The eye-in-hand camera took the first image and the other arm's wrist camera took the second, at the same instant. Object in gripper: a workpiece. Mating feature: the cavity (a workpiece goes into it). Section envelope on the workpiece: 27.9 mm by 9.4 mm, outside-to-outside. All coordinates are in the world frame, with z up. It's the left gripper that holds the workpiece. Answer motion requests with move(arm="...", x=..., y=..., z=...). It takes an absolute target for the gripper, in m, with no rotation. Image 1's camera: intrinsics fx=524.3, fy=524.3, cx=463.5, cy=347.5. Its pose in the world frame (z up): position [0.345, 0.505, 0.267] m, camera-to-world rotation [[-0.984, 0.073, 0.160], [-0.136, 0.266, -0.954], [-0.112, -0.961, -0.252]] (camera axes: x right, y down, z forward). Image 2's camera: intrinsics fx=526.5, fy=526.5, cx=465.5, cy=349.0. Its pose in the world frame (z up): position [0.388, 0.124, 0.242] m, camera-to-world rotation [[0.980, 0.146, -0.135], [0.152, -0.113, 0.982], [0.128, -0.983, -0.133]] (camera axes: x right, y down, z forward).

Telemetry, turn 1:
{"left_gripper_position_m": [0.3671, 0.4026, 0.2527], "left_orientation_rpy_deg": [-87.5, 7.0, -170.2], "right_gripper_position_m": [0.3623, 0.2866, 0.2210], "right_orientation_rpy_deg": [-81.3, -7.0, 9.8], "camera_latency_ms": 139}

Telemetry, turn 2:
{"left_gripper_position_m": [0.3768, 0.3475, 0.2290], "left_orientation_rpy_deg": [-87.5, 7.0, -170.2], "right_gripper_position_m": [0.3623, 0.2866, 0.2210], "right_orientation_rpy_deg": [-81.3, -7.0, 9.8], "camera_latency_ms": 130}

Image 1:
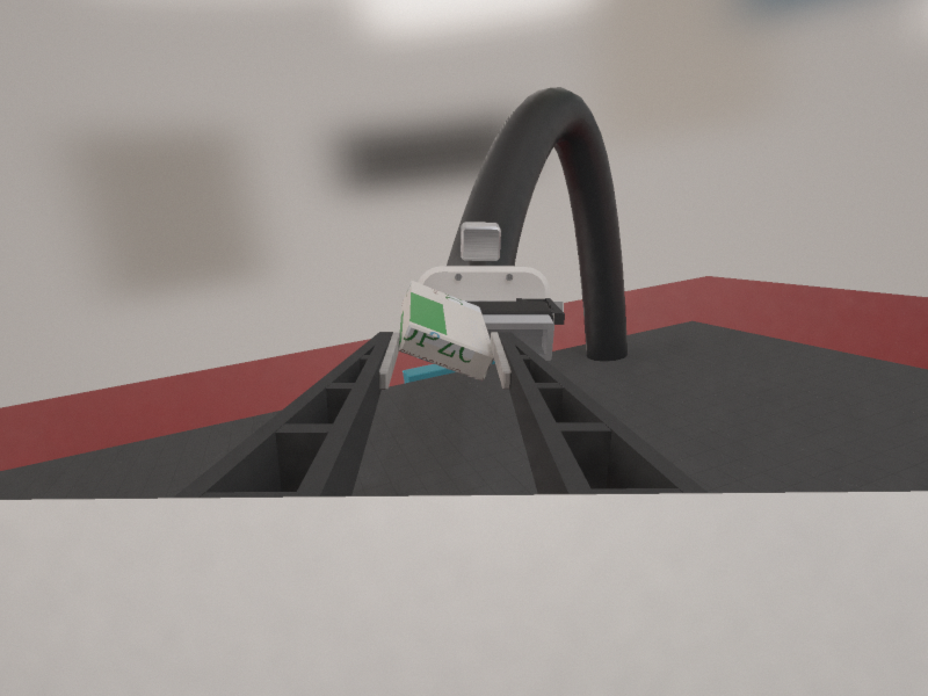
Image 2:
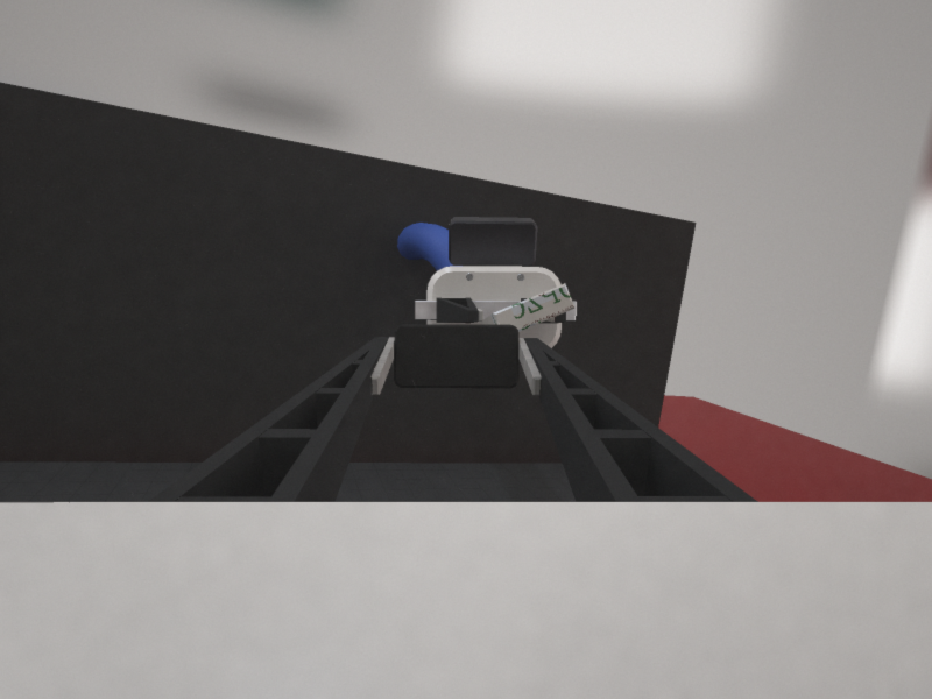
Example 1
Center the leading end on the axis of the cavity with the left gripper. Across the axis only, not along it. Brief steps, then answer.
Now at [0.3768, 0.3475, 0.2290]
Move by [-0.0243, -0.0066, -0.0191]
x: 0.3768 - 0.0243 = 0.3525
y: 0.3475 - 0.0066 = 0.3409
z: 0.2290 - 0.0191 = 0.2099
So: move(arm="left", x=0.3525, y=0.3409, z=0.2099)
